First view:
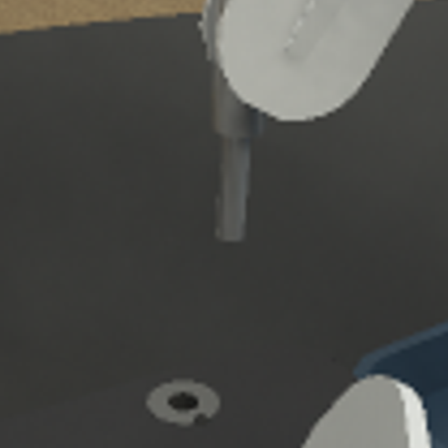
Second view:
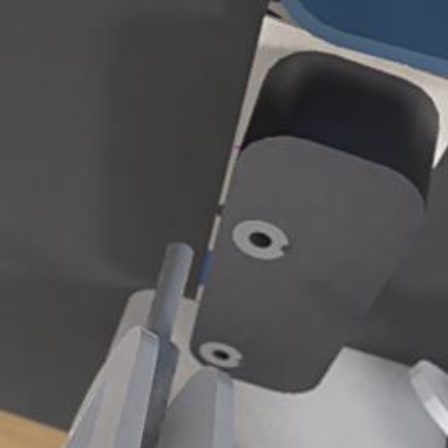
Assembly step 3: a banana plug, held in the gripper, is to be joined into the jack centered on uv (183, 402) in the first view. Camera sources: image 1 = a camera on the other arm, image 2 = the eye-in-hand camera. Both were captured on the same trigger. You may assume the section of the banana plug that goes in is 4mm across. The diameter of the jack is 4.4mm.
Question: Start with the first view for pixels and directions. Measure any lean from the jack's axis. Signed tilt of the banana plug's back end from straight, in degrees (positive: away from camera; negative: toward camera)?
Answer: -3°
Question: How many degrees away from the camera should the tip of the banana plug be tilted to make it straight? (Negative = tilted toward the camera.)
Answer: -3°
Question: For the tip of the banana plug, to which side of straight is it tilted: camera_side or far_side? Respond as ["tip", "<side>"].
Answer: ["tip", "far_side"]
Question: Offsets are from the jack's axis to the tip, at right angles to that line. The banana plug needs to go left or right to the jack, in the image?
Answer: Left
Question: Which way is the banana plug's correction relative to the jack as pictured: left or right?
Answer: Left
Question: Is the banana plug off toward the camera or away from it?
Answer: away
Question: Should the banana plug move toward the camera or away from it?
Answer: toward
